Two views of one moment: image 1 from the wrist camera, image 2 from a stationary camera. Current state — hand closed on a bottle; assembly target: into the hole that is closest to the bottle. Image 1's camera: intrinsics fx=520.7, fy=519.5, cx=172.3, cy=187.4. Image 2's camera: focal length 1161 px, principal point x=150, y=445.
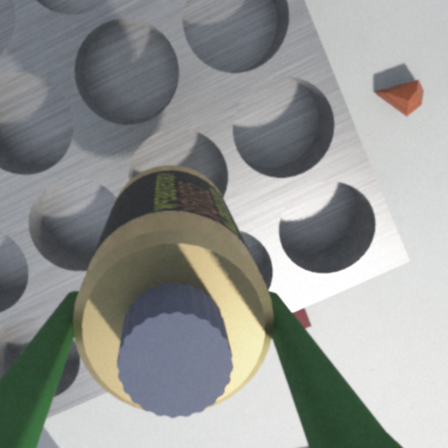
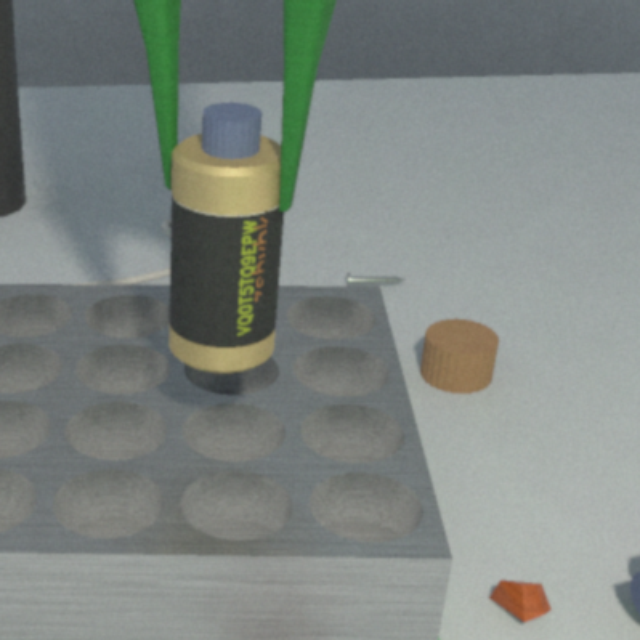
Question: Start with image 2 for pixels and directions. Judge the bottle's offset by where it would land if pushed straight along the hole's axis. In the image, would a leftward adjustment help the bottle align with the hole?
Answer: No
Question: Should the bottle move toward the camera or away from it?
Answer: away
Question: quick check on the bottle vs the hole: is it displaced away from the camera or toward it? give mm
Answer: toward the camera, 4.2 mm
